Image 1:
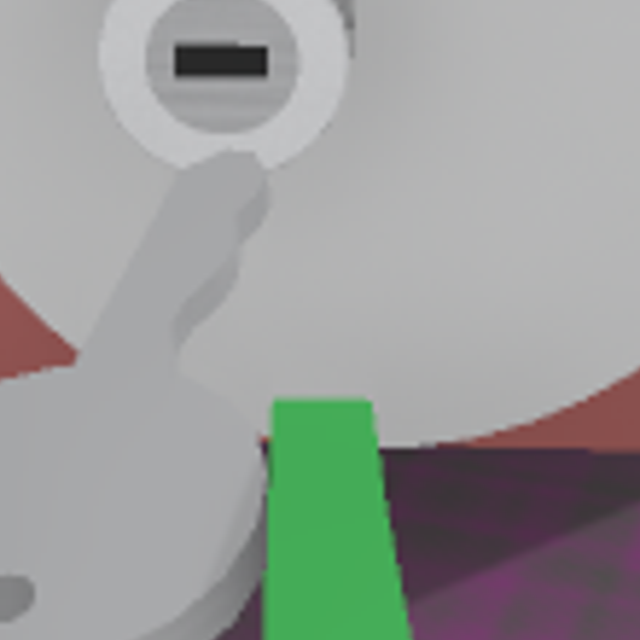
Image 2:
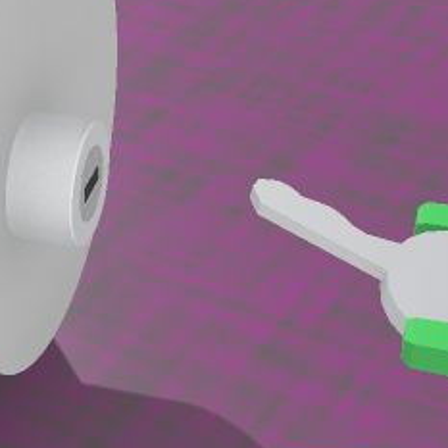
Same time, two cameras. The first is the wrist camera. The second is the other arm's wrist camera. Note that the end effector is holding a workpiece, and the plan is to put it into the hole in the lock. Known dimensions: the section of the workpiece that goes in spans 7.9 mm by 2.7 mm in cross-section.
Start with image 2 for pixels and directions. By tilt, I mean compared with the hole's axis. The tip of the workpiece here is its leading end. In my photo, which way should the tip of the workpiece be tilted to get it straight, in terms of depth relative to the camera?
Toward the camera

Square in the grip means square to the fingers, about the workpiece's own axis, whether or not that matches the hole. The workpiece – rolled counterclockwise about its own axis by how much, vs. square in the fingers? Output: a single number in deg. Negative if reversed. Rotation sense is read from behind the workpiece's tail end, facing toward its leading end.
8

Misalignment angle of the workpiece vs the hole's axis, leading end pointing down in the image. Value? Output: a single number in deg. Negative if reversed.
-19

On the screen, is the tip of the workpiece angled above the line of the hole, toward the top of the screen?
Yes

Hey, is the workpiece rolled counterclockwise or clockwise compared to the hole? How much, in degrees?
Counterclockwise, 6 deg

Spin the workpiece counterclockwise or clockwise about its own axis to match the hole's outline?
Clockwise

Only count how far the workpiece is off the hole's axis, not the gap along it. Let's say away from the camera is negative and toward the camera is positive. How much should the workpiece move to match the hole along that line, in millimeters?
+2.5 mm

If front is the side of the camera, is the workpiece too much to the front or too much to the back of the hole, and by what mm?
Too much to the back, 2.5 mm.
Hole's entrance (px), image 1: (222, 61)
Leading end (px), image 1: (243, 164)
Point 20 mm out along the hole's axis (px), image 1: (201, 141)
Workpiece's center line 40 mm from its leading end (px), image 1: (55, 530)
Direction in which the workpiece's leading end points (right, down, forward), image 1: [0.27, -0.52, 0.81]
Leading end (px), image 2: (254, 187)
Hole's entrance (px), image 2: (91, 183)
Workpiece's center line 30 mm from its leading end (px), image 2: (410, 270)
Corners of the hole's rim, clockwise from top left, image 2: (98, 163), (98, 178), (84, 204), (84, 188)
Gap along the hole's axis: 28.4 mm
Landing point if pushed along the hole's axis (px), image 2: (97, 165)
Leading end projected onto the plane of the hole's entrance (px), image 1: (266, 47)

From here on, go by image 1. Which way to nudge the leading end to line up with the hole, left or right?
Left

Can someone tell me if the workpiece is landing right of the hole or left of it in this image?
It's landing right of it.
